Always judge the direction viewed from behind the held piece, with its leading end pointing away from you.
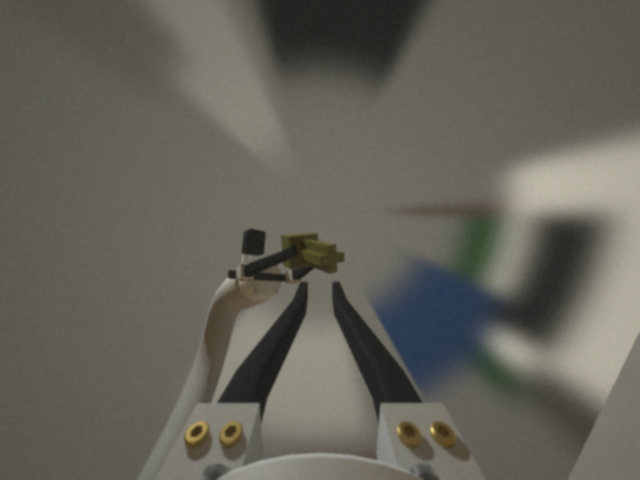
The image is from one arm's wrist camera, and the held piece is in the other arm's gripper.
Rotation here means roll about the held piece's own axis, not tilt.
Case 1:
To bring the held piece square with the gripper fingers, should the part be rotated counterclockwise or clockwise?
counterclockwise

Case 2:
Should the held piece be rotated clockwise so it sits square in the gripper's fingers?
no

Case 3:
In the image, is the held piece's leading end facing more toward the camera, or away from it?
toward
